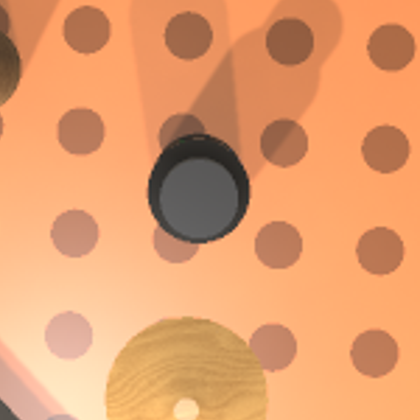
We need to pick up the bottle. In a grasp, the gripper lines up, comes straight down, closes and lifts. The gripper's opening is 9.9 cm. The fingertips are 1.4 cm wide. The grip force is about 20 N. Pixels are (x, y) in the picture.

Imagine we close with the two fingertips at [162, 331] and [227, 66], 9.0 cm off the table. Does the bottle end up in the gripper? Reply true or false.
true
